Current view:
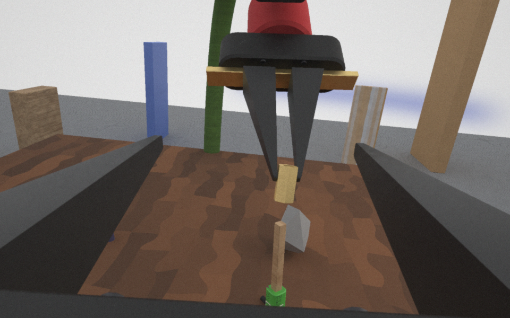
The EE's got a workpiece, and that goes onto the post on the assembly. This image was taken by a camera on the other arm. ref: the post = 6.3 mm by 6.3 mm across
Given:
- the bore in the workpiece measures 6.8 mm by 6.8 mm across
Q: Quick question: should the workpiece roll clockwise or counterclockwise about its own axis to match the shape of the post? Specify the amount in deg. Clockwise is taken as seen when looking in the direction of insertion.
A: 34° counterclockwise
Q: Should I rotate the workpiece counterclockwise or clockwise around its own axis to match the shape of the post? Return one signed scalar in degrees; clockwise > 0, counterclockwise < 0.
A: -34
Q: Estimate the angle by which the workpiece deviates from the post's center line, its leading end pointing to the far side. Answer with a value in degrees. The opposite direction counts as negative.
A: -11
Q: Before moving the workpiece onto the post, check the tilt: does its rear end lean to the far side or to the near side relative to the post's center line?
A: far side
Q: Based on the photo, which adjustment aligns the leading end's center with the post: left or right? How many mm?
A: 1.0 mm left
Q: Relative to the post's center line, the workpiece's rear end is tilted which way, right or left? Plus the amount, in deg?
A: 4° right
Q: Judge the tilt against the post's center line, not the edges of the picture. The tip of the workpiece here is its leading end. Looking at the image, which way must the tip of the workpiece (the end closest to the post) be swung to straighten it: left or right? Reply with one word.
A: right
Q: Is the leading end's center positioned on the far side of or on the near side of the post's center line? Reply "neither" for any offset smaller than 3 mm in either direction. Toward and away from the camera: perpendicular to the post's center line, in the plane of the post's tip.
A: neither
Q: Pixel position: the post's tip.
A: (280, 223)
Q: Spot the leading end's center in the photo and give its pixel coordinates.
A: (283, 201)
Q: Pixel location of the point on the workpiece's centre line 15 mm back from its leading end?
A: (286, 180)
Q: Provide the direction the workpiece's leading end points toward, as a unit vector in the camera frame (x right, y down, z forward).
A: [-0.12, 0.99, 0.11]
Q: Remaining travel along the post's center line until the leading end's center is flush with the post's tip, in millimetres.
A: 18.6 mm
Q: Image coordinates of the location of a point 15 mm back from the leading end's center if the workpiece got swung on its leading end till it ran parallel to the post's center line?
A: (284, 181)
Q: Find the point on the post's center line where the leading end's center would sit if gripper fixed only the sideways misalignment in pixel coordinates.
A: (282, 200)
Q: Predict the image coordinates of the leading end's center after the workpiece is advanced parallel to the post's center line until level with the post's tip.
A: (281, 224)
